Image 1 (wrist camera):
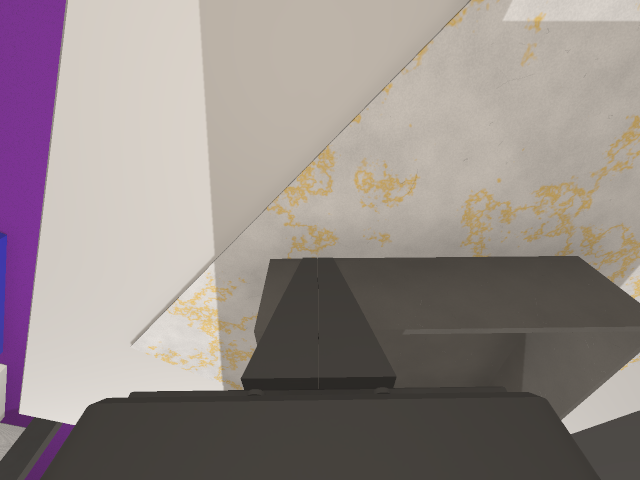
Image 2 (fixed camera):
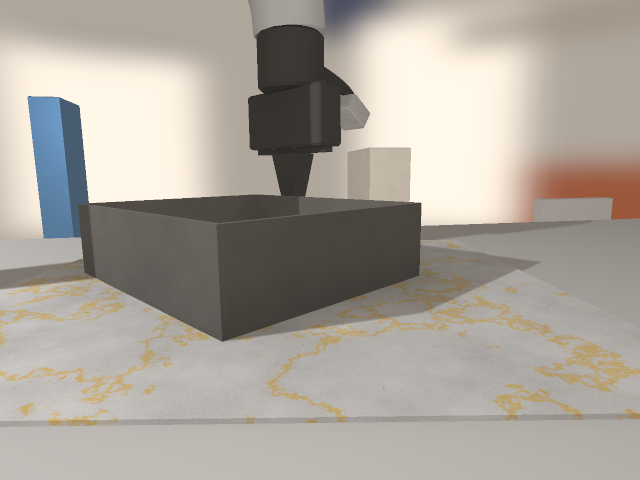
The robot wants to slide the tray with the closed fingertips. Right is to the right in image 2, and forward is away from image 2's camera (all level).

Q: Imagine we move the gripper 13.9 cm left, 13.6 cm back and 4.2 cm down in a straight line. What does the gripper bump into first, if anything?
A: The tray
